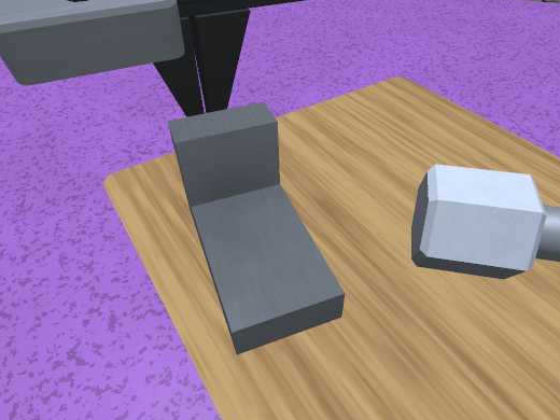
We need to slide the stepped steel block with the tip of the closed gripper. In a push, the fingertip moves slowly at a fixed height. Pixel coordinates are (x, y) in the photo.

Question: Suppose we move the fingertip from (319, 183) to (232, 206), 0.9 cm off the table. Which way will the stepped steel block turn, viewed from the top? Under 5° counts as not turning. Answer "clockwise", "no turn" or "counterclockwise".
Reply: counterclockwise
